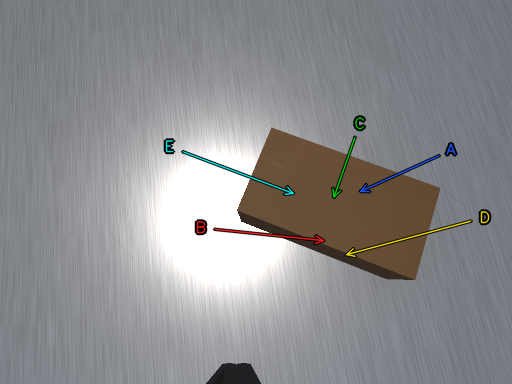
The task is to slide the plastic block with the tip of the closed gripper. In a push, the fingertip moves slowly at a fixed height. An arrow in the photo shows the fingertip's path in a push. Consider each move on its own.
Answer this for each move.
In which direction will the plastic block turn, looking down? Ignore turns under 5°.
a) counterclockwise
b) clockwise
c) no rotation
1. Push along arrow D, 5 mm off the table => b
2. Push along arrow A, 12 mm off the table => b
